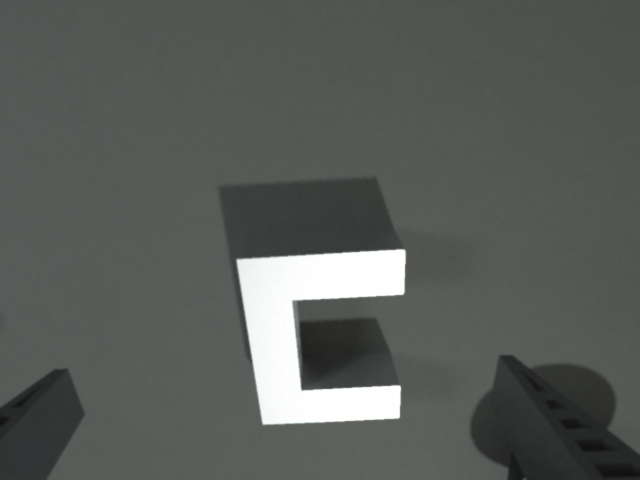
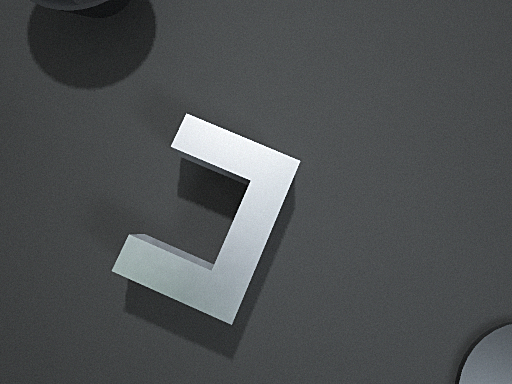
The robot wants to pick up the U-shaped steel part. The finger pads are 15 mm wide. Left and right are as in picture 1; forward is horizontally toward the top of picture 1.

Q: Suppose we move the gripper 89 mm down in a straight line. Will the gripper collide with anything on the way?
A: No.
